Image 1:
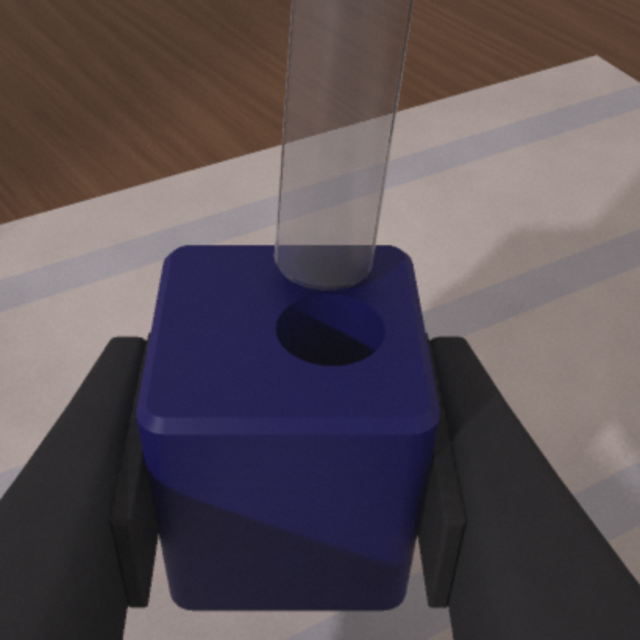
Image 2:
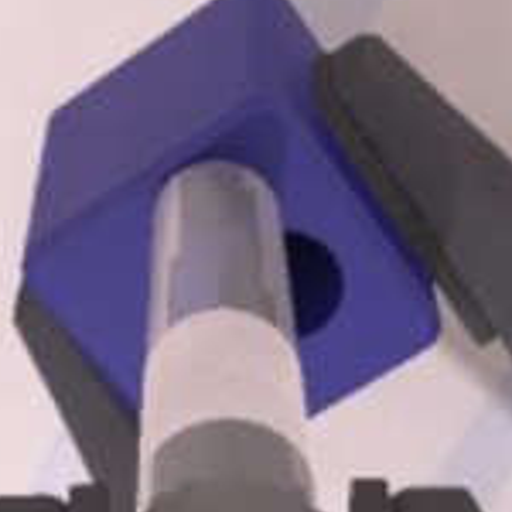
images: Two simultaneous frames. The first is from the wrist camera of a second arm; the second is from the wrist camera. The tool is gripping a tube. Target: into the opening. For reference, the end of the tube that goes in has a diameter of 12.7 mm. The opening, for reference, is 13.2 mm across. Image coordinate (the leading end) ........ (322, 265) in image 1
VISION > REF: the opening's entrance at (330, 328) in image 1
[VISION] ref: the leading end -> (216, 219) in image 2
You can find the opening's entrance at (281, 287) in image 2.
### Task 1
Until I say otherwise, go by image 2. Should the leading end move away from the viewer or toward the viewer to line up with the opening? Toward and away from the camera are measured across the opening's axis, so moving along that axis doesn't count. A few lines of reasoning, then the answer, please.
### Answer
Image 2: leading end at (216, 219), opening at (281, 287)
Image 1: leading end at (322, 265), opening at (330, 328)
Let g be the gap along the axis, d the offset away from image 2's camera, and s the offset to the right in image 2
s ≈ -6.3 mm
In image 2 it looks -7.3 mm out along the axis: 0.46 g + 0.89 d + 0.03 s = -7.3
In image 1 it looks 8.0 mm out along the axis: 0.75 g - 0.58 d - 0.31 s = 8.0
Solving: g = 1.3 mm, d = -8.7 mm
=> Away
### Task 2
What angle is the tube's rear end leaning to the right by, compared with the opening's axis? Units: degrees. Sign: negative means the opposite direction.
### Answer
1
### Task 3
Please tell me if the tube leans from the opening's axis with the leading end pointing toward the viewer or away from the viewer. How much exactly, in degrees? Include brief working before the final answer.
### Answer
Leading end at (216, 219)
50 mm back along its center line: (224, 430)
If it were straight, that would be at (219, 492)
The difference has a component of 60.2 px toward the viewer
At about 10.85 px/mm, that's 60.2 / 10.85 = 5.5 mm
Its rear end leans asin(5.5 / 50) = 6° that way, so its leading end points away from the viewer
=> Away, 6°
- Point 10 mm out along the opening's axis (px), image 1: (333, 261)
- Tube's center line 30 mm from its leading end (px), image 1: (349, 24)
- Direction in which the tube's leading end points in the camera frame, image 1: [-0.07, 0.77, 0.63]
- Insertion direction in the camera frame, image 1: [0.00, 0.72, 0.70]
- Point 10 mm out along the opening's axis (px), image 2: (284, 333)
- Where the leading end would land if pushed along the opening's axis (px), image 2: (216, 213)
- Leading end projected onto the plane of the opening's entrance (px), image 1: (322, 274)
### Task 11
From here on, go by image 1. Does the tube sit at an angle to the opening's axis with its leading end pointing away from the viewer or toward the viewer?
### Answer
Toward
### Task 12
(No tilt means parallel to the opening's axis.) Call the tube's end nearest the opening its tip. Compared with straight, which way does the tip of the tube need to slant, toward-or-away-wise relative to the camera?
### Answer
Away from the camera
